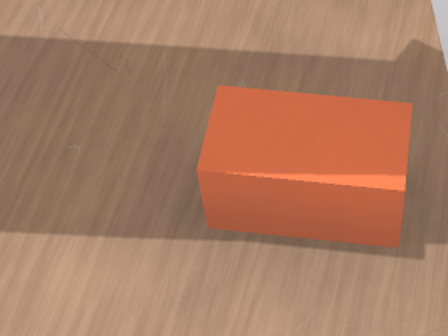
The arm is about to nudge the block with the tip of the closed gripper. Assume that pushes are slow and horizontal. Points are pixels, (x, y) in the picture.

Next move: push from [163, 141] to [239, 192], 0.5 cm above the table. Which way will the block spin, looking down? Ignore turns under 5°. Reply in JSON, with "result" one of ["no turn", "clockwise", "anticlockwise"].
{"result": "anticlockwise"}
